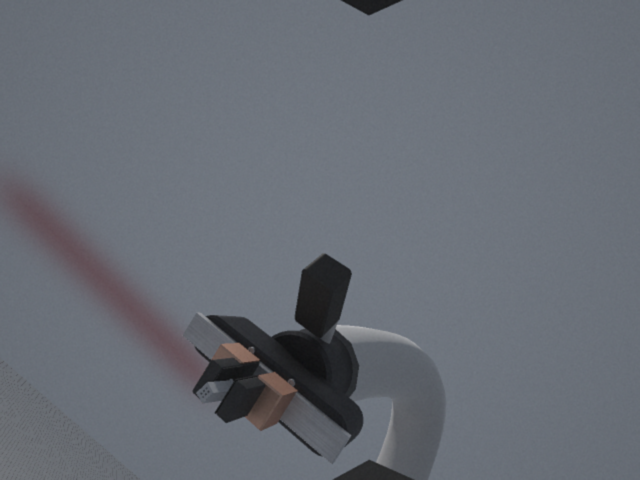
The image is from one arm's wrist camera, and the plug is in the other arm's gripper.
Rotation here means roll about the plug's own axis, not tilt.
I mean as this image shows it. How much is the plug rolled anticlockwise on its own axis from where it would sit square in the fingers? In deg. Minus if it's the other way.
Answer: -16
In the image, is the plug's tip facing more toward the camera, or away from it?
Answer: toward
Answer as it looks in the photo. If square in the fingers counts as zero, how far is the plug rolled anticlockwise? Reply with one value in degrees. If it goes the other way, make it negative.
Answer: -16
